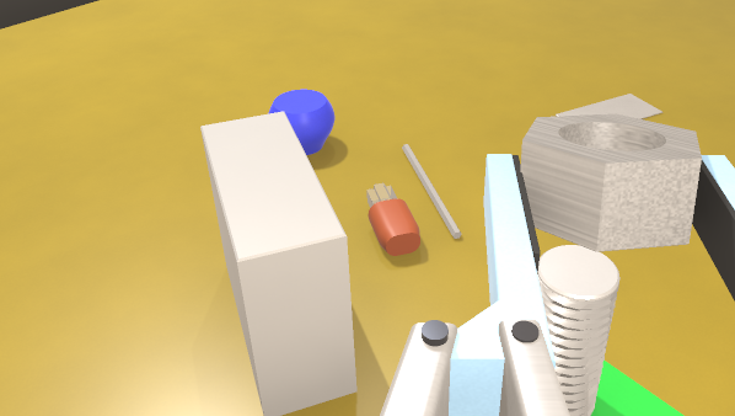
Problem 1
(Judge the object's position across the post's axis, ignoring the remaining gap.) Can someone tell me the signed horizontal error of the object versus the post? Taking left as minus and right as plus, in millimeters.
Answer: +3.8 mm
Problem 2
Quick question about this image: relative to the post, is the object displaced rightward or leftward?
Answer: It's displaced rightward.
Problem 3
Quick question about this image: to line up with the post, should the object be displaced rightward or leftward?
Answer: It should be displaced leftward.
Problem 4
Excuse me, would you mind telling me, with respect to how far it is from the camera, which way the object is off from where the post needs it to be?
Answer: Too near the camera
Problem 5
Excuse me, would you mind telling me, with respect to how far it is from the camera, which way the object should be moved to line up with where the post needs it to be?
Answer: Farther from the camera
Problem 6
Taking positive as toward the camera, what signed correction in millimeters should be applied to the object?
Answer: -12.6 mm
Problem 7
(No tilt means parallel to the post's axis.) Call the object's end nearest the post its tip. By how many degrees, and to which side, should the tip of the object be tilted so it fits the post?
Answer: 4° to the left
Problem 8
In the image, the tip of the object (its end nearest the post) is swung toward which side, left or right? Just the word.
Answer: right
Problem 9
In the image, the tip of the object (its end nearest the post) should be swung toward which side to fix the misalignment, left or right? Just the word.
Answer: left
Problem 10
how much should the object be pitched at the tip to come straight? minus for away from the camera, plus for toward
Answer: -14°
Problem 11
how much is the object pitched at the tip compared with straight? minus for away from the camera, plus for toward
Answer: +14°
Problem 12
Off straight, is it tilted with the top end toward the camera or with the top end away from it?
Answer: Top away
